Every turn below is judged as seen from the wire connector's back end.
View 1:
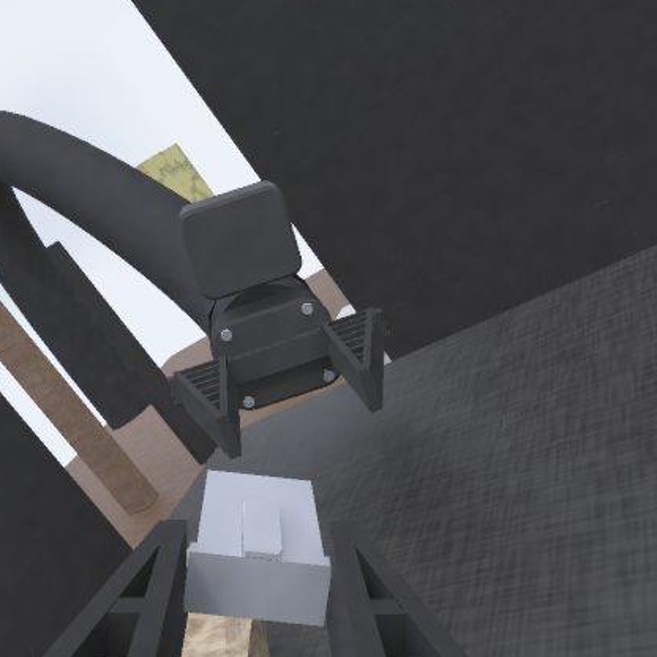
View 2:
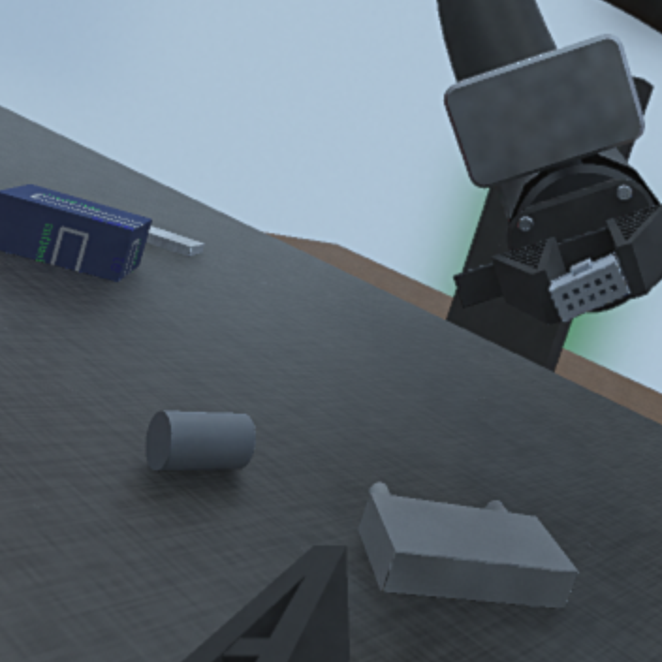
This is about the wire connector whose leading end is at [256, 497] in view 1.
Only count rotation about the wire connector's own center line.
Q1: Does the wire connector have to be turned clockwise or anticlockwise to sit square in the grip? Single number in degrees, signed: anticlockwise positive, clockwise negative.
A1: +6.5
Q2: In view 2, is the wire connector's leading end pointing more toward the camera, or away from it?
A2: toward
